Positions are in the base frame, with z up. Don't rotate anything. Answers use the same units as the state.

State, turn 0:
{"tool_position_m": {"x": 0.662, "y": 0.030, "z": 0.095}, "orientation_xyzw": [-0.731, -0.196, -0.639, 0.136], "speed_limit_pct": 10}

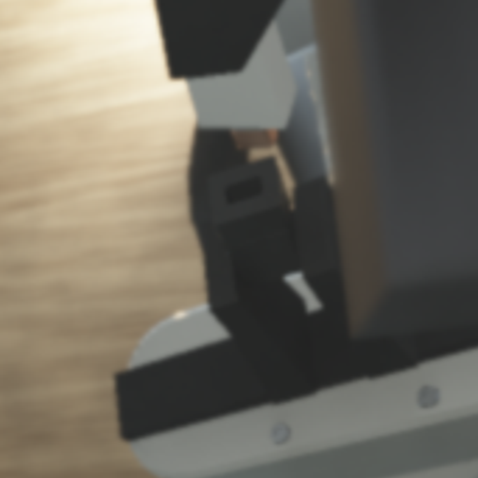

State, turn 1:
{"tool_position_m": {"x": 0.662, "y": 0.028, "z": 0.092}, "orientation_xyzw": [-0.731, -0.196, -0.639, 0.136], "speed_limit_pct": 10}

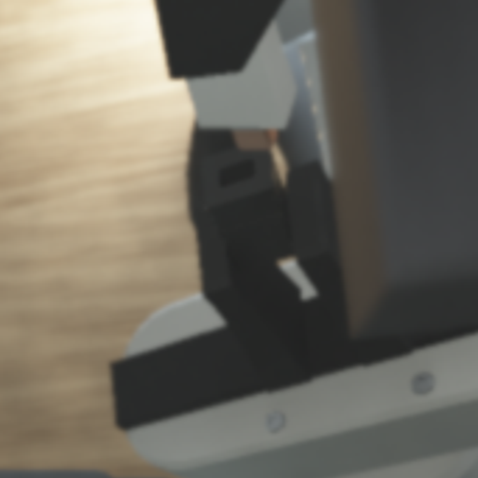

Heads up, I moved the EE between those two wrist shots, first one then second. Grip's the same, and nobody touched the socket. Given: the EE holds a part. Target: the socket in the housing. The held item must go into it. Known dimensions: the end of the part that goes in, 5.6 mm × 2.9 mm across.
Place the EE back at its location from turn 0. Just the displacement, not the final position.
{"x": 0.000, "y": 0.002, "z": 0.003}

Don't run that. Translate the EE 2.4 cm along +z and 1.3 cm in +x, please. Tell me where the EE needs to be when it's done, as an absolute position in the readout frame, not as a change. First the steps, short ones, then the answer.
Now at {"x": 0.662, "y": 0.028, "z": 0.092}
Move by {"x": 0.013, "y": 0.000, "z": 0.024}
x: 0.662 + 0.013 = 0.675
y: 0.028 + 0.000 = 0.028
z: 0.092 + 0.024 = 0.116
Answer: {"x": 0.675, "y": 0.028, "z": 0.116}
